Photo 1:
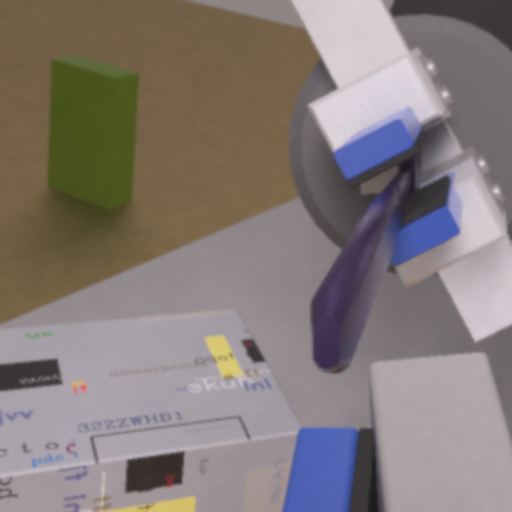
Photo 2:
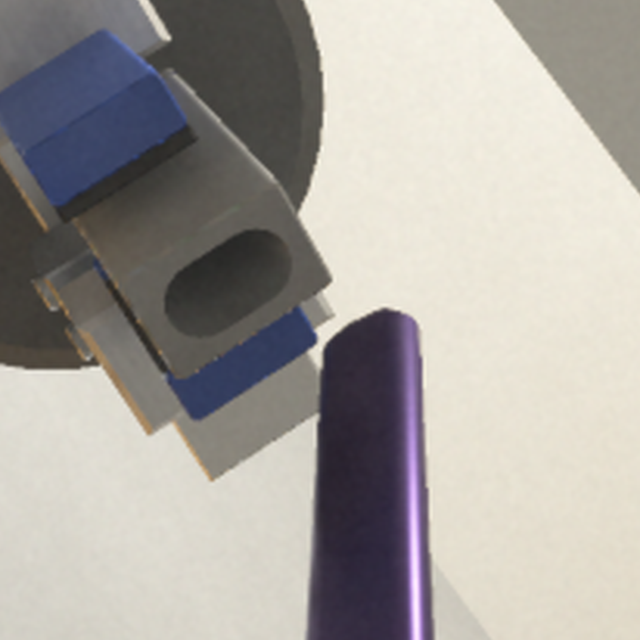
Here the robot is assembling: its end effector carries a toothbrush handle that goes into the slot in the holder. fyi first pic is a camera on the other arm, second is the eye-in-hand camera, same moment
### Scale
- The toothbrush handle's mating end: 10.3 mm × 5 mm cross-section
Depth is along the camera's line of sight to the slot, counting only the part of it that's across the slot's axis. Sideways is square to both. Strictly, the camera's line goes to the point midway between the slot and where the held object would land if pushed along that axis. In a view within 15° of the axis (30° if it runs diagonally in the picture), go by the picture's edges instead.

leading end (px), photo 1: x=326, y=342
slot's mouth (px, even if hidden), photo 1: x=429, y=420
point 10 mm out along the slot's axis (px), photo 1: x=418, y=365
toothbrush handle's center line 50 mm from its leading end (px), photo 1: x=373, y=243
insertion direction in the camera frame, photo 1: [0.13, 0.41, -0.90]
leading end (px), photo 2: x=371, y=327
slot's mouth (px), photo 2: x=228, y=283
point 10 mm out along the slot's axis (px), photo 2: x=260, y=324
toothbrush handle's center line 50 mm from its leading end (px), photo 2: x=369, y=607
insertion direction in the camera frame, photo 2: [-0.35, -0.40, 0.85]
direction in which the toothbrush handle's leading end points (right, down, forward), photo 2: [0.02, -0.42, 0.91]
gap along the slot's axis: 3 mm
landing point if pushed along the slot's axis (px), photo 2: x=358, y=313
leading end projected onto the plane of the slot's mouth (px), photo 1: x=327, y=361

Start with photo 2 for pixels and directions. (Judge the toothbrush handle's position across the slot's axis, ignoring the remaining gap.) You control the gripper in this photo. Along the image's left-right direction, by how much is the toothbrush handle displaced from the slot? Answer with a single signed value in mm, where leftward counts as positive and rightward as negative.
-8 mm

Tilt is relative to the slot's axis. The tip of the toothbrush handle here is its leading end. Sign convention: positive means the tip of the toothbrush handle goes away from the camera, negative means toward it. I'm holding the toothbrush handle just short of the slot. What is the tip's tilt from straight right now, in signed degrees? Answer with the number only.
13

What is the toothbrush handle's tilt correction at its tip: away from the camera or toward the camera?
The tip needs 13° toward the camera.

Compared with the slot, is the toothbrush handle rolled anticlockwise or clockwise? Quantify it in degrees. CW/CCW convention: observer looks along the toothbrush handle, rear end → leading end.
0°

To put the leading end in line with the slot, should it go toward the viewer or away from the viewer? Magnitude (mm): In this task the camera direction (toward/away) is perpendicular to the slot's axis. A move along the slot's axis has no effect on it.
toward, 12 mm

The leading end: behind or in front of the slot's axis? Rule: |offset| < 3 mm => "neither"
behind

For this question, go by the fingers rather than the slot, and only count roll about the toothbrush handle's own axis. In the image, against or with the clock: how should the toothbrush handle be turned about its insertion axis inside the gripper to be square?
with the clock

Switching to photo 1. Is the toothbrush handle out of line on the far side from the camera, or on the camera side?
On the camera side, 10 mm.

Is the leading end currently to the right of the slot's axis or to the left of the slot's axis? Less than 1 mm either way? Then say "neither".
left

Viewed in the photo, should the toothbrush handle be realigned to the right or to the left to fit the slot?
Right
